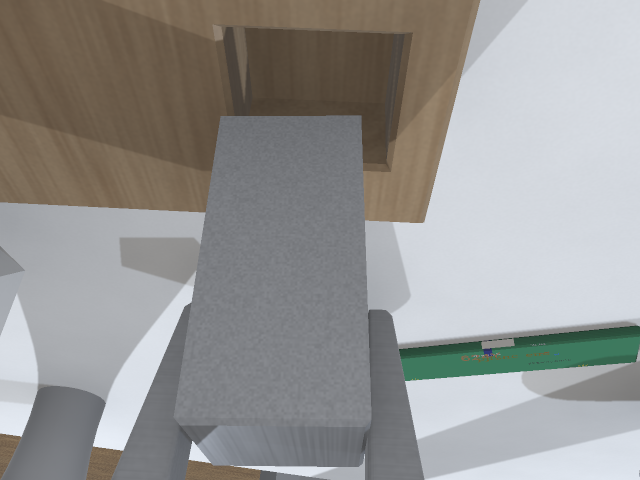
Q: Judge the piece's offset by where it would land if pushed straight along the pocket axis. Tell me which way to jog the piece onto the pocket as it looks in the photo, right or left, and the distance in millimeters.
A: Right, 2 millimeters
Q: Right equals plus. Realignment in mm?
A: 2 mm
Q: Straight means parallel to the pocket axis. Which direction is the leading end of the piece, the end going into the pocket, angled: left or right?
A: left
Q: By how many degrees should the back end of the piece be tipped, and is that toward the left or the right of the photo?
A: 3°, toward the left.
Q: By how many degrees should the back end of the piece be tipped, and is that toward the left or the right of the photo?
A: 3°, toward the left.
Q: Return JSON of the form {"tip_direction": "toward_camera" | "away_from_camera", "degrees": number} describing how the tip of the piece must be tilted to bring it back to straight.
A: {"tip_direction": "away_from_camera", "degrees": 3}
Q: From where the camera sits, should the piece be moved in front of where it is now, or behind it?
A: in front
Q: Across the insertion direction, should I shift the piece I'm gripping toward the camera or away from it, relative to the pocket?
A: I should shift it toward the camera.
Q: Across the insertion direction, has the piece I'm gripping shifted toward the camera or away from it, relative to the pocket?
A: It has shifted away from the camera.
